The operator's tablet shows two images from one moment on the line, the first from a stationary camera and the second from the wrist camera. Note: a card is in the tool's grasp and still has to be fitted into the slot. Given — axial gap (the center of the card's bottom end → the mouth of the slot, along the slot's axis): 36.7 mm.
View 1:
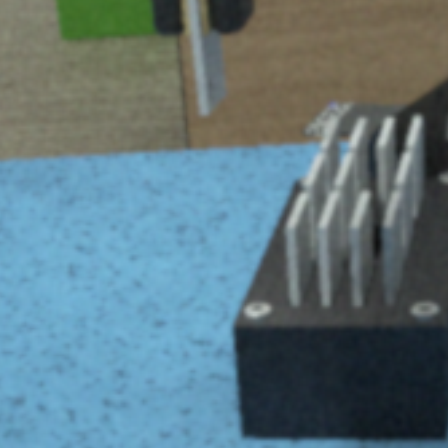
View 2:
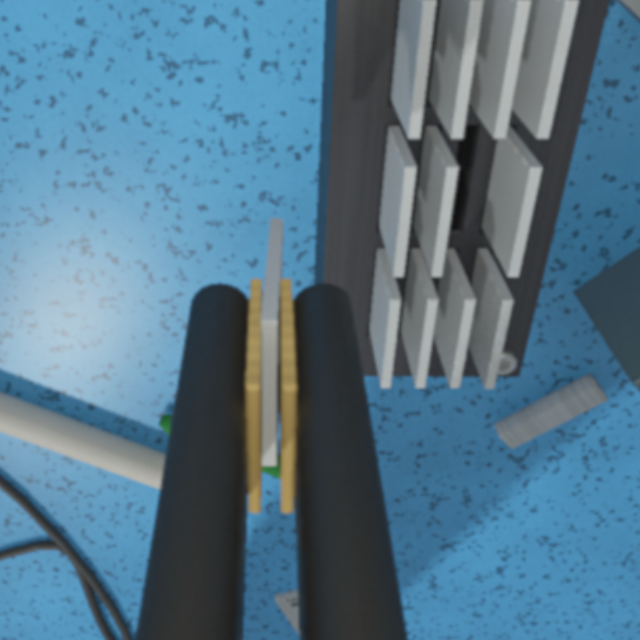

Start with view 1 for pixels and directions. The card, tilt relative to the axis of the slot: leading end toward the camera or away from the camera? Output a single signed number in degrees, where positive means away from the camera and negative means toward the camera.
-5
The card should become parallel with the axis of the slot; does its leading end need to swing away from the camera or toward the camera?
away
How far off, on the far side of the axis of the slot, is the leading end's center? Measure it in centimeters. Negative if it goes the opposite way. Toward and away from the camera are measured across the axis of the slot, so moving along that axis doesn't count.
0.50
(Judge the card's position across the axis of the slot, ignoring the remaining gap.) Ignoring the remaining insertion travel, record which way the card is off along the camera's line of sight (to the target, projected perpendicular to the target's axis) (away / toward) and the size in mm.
Away, 5.0 mm
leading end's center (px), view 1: (213, 105)
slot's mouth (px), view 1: (376, 240)
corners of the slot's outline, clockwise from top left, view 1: (375, 223), (386, 223), (376, 257), (365, 258)
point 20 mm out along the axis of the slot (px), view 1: (373, 165)
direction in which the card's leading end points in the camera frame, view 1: [0.10, 0.87, 0.49]
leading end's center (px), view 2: (276, 281)
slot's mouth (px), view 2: (461, 181)
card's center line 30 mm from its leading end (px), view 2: (269, 389)
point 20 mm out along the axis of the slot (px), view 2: (485, 226)
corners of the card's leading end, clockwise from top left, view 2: (270, 217), (283, 218), (282, 339), (270, 339)
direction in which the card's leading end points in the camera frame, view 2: [0.05, -0.45, 0.89]
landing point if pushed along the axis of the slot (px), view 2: (275, 188)
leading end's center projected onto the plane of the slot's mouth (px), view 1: (225, 244)
